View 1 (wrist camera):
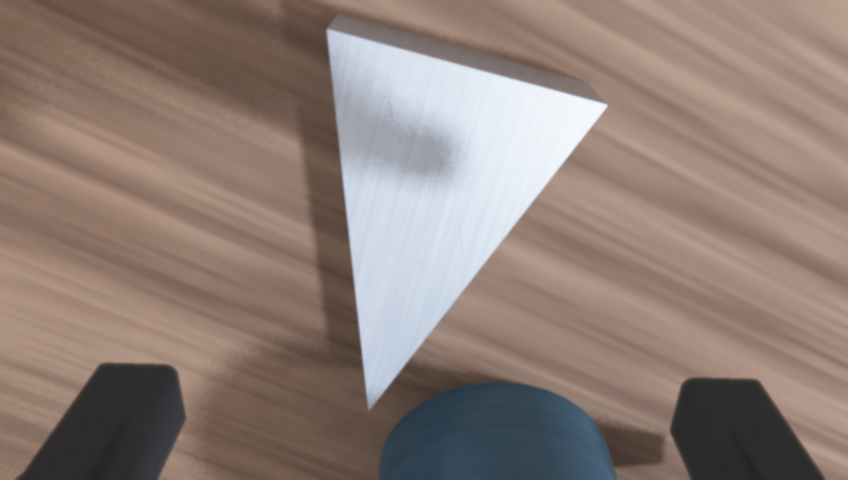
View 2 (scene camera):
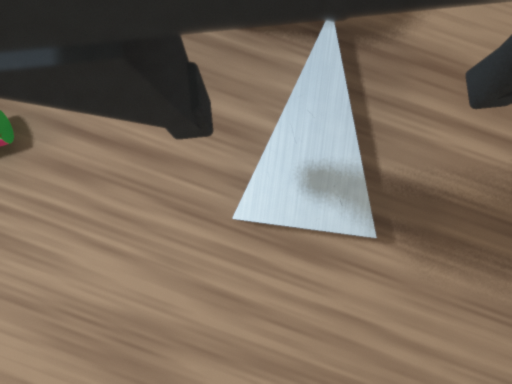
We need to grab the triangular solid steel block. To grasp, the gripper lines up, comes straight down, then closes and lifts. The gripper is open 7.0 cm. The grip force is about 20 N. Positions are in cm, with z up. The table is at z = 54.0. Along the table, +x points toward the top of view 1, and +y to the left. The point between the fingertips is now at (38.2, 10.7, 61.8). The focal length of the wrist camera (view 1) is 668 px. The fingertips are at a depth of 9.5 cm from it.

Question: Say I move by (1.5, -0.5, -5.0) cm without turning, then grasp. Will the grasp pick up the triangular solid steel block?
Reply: No
